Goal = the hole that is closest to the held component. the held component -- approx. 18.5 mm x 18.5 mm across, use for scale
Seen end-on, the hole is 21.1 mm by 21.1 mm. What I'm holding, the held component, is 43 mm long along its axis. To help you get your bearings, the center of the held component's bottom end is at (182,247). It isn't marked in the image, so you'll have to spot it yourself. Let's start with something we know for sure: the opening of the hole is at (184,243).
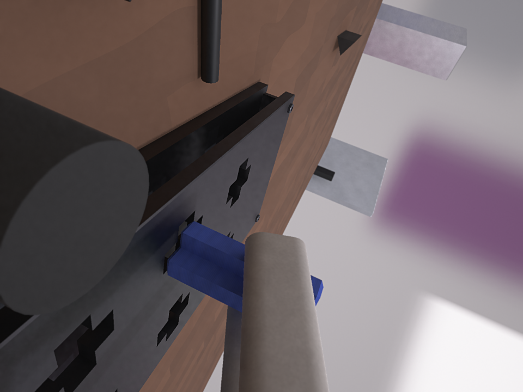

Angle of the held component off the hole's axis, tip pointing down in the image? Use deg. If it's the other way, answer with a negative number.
0.2
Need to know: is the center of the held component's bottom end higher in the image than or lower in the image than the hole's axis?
Lower
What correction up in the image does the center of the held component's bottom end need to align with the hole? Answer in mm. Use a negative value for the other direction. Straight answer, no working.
1.3
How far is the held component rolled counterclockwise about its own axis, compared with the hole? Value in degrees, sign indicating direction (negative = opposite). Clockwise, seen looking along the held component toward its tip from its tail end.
0.0
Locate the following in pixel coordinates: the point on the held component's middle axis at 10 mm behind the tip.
(210,260)
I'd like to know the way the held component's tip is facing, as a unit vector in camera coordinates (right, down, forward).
[-0.90, -0.39, 0.18]
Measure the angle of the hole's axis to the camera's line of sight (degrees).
71.6
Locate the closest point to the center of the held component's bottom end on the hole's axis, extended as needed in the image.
(184,243)
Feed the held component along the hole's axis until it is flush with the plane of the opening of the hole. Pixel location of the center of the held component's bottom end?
(182,246)
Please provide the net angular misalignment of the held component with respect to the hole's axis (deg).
0.3
